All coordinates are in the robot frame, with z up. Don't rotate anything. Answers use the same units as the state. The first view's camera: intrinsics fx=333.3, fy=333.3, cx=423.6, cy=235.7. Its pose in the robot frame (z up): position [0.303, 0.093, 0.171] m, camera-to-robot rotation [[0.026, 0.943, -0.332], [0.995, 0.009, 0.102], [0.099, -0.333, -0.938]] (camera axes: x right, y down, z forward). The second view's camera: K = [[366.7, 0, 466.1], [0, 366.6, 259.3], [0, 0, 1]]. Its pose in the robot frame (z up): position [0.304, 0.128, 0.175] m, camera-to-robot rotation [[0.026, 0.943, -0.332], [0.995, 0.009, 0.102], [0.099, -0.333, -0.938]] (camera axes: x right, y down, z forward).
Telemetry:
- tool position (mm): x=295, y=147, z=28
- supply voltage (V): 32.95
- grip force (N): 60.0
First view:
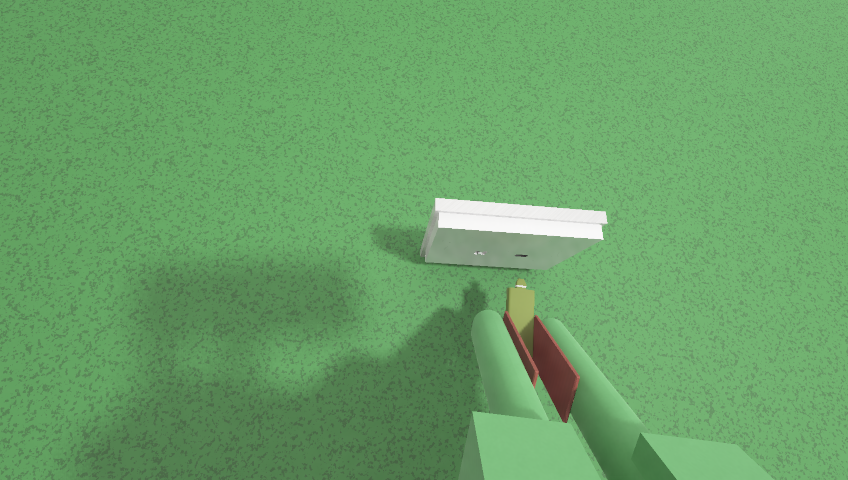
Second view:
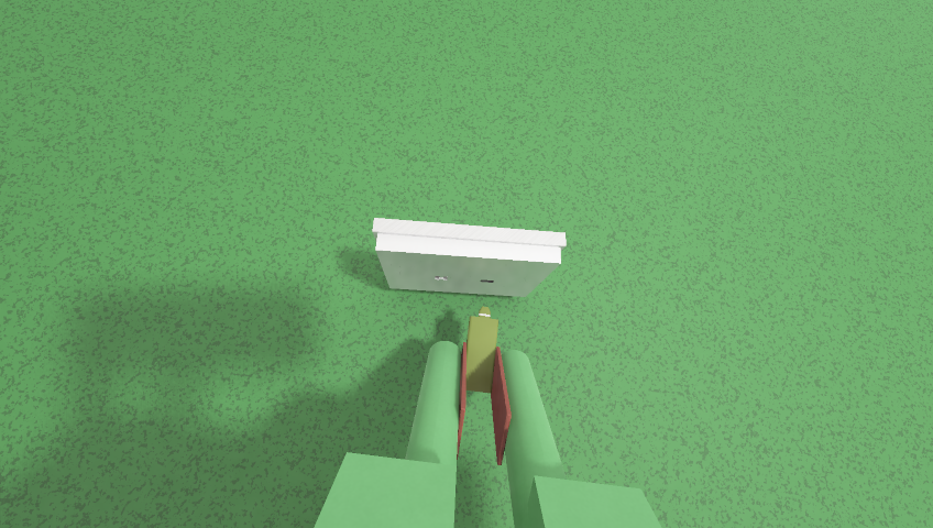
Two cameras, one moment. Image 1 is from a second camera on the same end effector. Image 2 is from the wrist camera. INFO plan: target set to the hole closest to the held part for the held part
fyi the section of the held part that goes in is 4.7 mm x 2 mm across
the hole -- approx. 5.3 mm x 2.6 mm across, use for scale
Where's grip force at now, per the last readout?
60.0 N
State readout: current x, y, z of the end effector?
x=295, y=147, z=28
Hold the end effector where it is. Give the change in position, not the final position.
x=0, y=0, z=0
